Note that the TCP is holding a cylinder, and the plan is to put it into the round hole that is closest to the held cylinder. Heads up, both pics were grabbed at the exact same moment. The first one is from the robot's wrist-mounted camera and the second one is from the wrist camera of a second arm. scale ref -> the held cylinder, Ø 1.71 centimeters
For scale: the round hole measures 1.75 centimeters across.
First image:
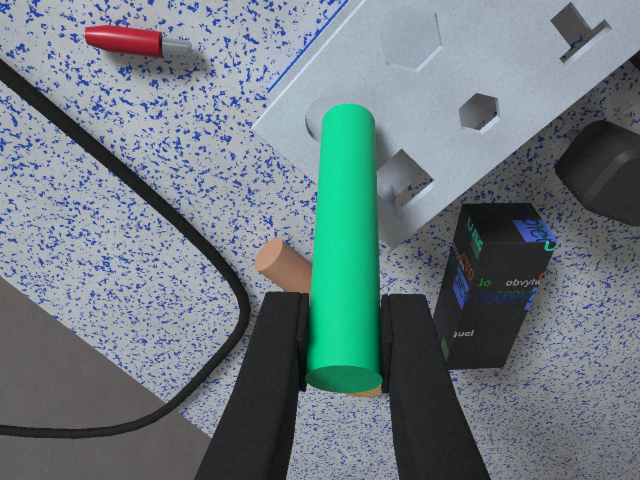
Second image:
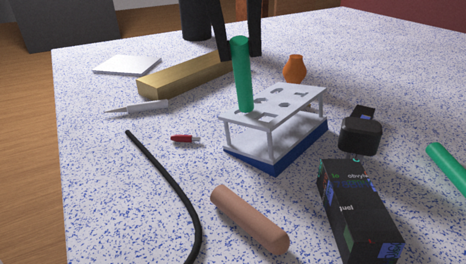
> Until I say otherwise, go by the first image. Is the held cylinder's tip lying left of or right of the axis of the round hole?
right

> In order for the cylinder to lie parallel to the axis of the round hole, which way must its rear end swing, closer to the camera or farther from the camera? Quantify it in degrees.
closer, 21°
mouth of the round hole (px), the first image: [331, 121]

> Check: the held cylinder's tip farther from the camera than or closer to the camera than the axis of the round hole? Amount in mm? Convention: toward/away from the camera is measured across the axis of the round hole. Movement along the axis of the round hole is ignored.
closer, 0.5 mm

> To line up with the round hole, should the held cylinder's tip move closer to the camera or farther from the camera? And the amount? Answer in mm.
farther, 0.5 mm
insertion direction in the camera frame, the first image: [0.04, -0.53, 0.84]
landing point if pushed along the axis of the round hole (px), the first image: [348, 120]
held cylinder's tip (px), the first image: [348, 124]
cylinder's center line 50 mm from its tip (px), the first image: [346, 253]
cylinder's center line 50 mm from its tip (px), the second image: [242, 70]
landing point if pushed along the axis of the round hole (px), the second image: [246, 110]
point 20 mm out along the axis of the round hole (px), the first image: [329, 143]
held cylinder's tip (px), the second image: [246, 107]
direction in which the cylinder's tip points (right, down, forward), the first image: [0.04, -0.81, 0.59]
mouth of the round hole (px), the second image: [241, 111]
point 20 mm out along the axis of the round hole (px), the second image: [239, 94]

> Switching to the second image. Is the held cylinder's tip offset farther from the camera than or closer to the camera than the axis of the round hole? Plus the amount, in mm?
farther, 0.4 mm

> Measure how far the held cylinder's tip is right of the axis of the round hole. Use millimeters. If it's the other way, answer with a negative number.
5.5
